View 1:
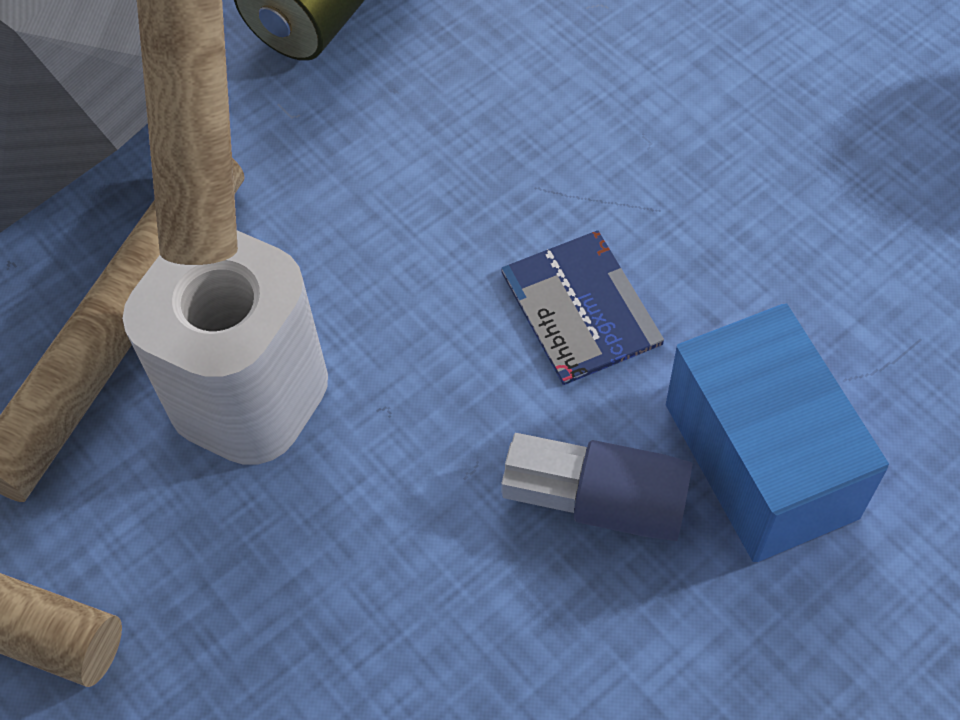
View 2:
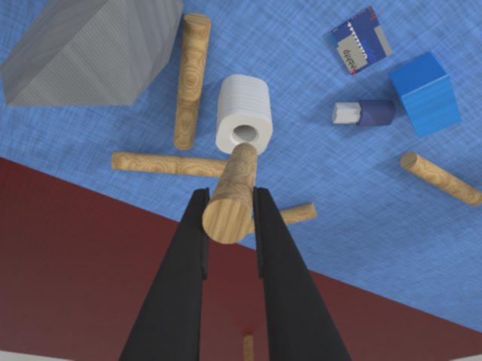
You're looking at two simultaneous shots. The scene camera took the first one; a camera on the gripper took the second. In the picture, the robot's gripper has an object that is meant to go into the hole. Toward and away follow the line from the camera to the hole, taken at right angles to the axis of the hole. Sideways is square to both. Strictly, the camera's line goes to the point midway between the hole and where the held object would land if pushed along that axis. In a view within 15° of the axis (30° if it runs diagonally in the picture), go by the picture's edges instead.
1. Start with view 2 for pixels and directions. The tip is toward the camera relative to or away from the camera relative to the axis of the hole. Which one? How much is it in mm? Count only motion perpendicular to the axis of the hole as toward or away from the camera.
0.0 mm
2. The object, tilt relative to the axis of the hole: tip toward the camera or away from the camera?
away
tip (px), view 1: (198, 250)
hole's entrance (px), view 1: (215, 296)
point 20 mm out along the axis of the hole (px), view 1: (193, 235)
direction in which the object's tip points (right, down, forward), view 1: [-0.02, 0.90, 0.44]
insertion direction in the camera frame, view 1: [0.03, 0.50, 0.87]
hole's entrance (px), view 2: (244, 135)
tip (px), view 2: (244, 155)
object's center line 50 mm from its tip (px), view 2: (237, 182)
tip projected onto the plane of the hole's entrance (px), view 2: (244, 135)
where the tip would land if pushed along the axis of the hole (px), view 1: (215, 296)
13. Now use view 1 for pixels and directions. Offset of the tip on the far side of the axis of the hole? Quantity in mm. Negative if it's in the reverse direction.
0.0
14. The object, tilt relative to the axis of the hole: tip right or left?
left
